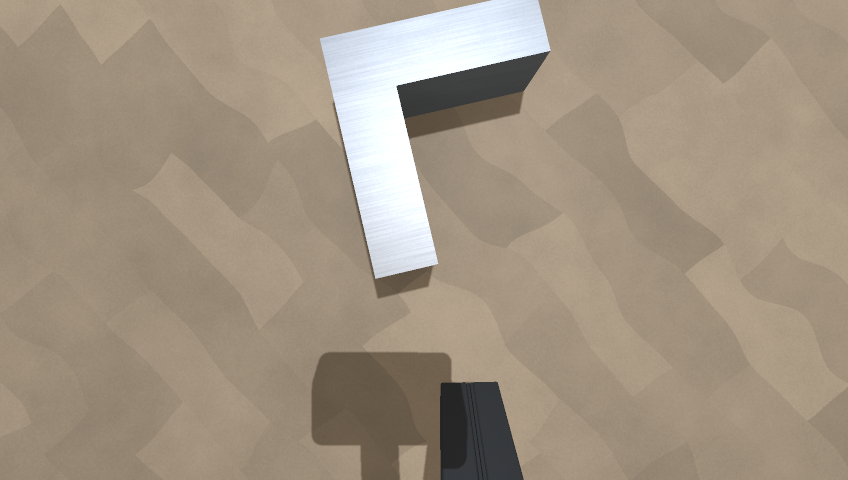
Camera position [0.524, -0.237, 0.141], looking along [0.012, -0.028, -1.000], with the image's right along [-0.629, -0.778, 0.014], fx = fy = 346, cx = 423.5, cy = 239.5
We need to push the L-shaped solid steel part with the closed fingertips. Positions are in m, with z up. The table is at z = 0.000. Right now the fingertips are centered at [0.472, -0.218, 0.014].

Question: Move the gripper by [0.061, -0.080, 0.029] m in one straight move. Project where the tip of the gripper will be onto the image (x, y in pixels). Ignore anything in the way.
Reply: [564, 92]

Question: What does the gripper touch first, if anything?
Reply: Nothing
